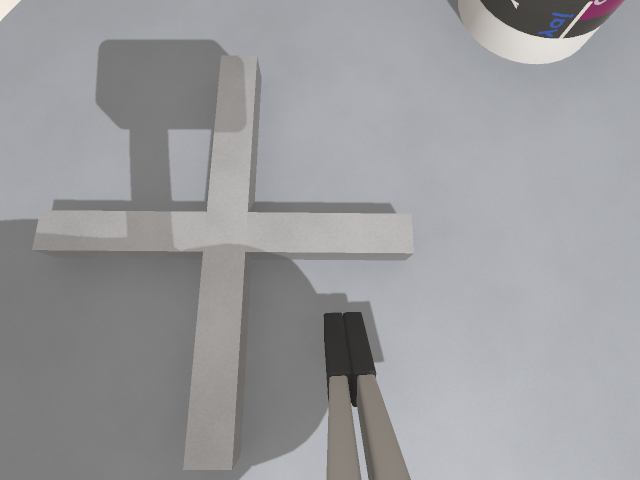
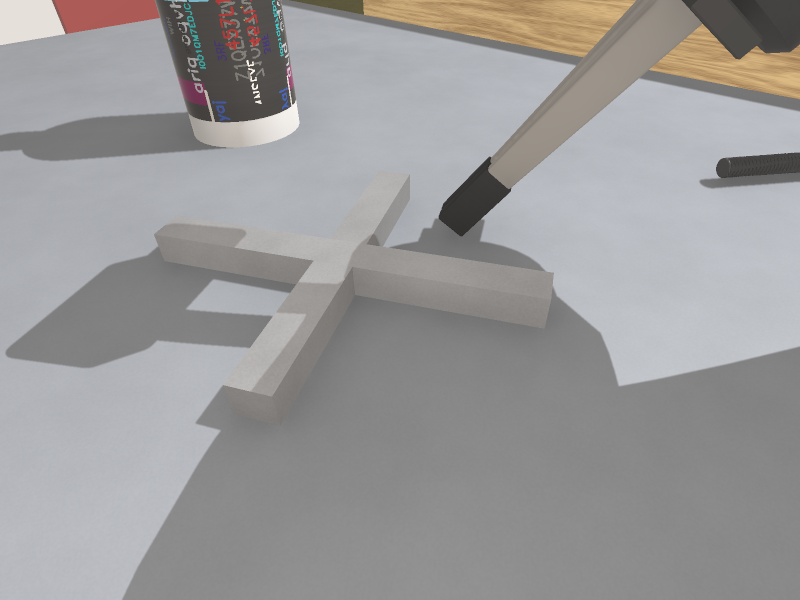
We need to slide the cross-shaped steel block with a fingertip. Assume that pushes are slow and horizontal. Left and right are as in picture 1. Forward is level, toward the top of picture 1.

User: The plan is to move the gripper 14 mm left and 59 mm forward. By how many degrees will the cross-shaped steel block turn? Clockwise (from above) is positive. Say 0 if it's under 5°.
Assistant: -27
